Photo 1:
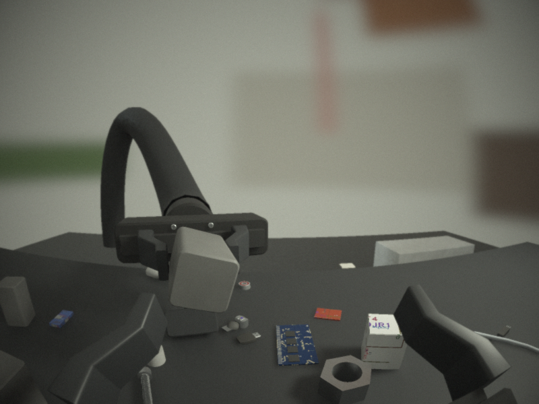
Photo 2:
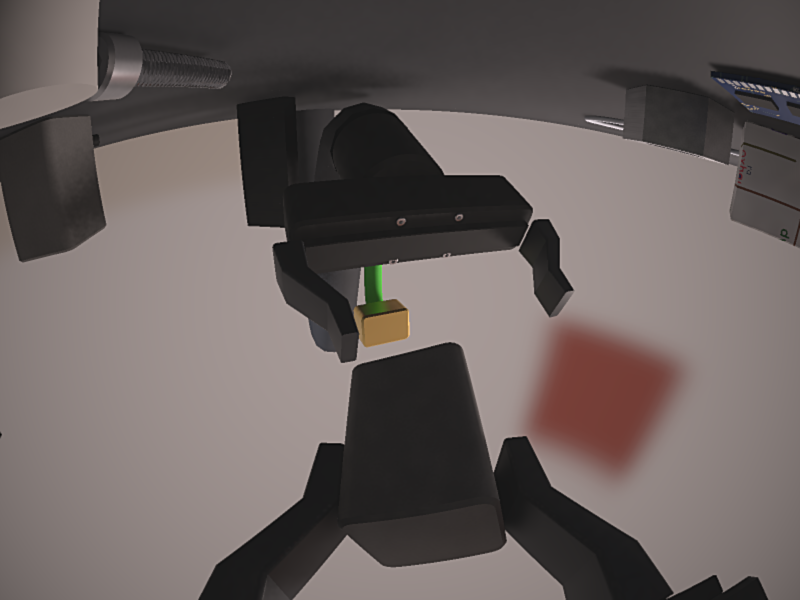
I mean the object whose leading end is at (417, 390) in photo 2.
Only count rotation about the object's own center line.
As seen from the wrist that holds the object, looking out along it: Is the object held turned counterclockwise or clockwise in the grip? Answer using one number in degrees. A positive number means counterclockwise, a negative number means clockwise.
+17
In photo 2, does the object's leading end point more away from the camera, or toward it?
Away
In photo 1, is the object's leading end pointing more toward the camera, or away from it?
Toward
